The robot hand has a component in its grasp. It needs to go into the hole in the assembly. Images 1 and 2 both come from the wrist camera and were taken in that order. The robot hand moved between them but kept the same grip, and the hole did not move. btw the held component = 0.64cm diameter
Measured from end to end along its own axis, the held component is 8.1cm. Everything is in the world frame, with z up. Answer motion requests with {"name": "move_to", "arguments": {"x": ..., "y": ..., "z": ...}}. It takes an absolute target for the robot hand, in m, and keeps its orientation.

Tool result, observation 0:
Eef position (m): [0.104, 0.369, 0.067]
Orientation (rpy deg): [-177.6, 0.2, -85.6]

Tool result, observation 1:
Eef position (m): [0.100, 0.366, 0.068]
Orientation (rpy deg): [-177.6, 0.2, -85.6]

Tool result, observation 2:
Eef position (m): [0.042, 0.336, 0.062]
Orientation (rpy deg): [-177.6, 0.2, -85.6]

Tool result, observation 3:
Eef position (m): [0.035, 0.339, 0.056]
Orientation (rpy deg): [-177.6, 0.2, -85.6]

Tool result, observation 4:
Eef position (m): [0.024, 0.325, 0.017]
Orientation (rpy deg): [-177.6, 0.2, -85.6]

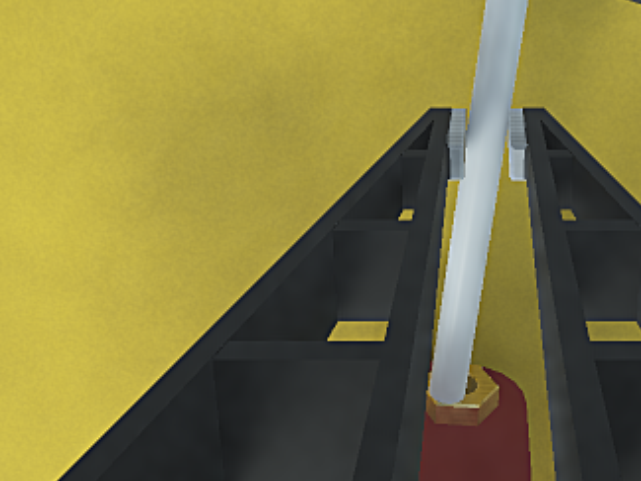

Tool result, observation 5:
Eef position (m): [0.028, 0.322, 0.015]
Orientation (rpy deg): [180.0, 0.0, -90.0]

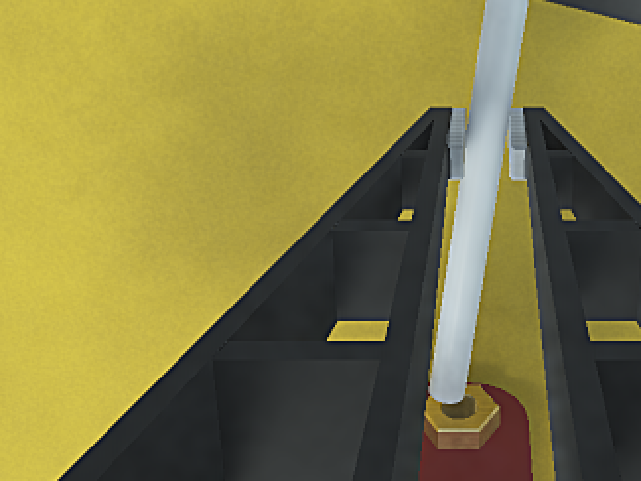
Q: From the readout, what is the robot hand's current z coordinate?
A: 0.015 m
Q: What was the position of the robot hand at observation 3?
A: [0.035, 0.339, 0.056]
